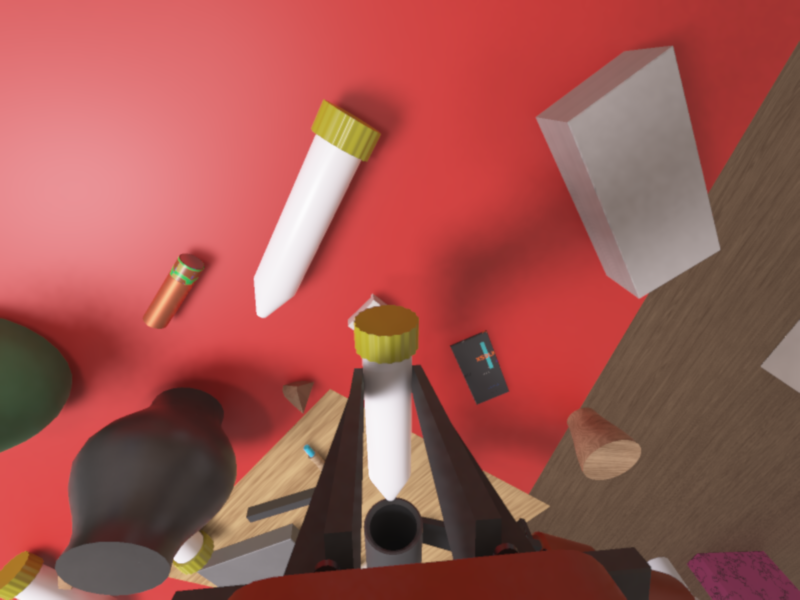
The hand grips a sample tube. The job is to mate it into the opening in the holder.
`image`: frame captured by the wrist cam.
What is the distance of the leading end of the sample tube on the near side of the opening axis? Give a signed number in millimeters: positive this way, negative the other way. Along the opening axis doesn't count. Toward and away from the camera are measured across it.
-16.1
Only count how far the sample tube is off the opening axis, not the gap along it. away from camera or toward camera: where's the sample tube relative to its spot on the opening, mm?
away from camera, 16.1 mm
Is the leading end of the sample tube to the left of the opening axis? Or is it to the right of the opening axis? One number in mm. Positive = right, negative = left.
-1.4
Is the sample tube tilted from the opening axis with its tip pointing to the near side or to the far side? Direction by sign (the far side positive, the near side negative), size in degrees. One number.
0
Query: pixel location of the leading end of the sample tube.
[390, 496]
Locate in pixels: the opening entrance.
[393, 524]
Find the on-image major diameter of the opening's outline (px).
48
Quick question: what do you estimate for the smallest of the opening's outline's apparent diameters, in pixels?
46
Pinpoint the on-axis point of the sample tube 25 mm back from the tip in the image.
[389, 467]
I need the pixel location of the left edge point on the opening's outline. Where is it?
[369, 525]
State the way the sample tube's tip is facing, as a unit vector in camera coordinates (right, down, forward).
[0.00, 0.90, 0.44]
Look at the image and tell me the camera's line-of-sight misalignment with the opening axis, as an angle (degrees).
33
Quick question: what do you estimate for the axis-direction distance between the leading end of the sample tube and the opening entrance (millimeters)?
2.9
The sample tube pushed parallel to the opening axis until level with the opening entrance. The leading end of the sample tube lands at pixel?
[390, 499]
